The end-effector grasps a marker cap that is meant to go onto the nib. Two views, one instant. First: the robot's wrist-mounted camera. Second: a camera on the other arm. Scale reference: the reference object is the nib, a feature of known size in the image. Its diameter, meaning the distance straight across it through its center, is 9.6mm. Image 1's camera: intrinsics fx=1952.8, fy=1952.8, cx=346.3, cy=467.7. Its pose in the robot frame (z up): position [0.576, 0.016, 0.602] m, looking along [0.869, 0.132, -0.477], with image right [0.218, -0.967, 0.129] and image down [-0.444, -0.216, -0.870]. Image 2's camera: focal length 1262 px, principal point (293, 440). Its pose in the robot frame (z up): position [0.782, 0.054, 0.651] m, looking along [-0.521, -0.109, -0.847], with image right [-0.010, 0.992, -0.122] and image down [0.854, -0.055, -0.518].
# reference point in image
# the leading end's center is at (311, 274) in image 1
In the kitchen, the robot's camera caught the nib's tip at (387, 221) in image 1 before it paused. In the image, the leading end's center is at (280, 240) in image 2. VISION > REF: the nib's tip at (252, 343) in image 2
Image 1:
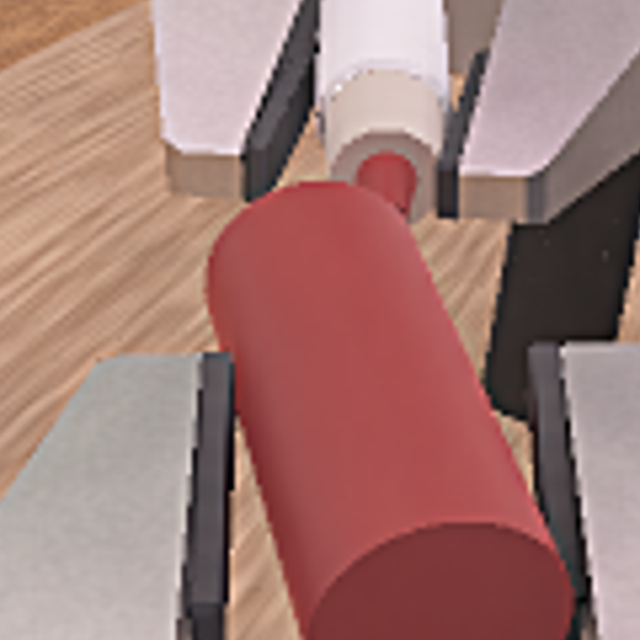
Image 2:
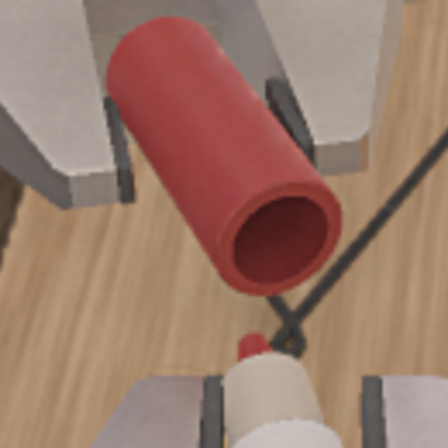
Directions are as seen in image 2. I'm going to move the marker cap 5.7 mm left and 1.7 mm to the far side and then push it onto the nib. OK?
Not yet. Tilt the marker cap's rear end 12 degrees right, pivoting on its leading end. Then make that move, and slide it straight on.
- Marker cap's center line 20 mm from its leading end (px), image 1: (375, 450)
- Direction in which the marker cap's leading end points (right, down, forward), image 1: [-0.21, -0.60, 0.77]
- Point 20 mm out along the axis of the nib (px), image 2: (218, 219)
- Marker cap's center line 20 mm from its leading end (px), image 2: (211, 141)
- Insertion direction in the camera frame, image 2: [0.20, 0.73, -0.65]
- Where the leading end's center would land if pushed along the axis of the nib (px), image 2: (304, 315)
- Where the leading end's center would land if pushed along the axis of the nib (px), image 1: (313, 189)
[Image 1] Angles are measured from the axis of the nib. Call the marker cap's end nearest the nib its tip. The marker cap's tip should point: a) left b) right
b
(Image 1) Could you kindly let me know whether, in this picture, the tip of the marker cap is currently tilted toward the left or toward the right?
The tip is tilted toward the left.
